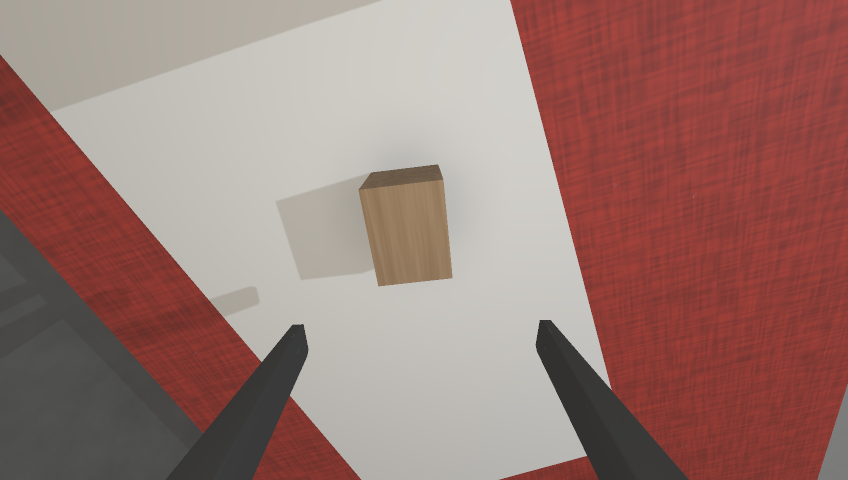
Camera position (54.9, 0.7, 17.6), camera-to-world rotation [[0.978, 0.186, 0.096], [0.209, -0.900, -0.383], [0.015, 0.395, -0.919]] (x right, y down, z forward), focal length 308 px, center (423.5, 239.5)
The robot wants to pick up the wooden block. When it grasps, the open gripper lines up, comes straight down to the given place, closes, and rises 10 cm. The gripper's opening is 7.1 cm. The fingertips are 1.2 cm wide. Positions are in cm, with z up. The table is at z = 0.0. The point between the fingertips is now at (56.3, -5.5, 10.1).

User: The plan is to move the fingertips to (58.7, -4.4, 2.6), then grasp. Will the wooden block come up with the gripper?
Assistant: No

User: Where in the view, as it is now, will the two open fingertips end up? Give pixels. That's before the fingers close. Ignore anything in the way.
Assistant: (401, 228) and (536, 226)

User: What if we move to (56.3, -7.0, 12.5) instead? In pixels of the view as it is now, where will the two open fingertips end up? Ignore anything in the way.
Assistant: (269, 450) and (551, 444)

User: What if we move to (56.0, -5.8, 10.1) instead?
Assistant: (295, 342) and (525, 337)

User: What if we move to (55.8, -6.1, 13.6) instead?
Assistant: (221, 472) and (563, 465)

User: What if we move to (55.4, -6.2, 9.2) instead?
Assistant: (284, 329) and (493, 325)
